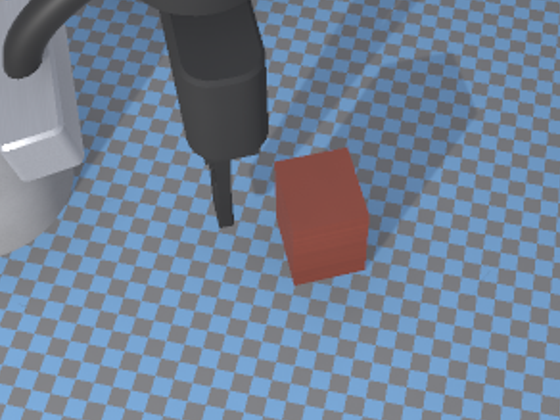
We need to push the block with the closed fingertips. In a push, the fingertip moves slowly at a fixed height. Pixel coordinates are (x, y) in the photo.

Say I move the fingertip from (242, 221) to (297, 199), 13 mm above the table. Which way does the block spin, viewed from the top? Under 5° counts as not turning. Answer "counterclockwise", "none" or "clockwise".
clockwise
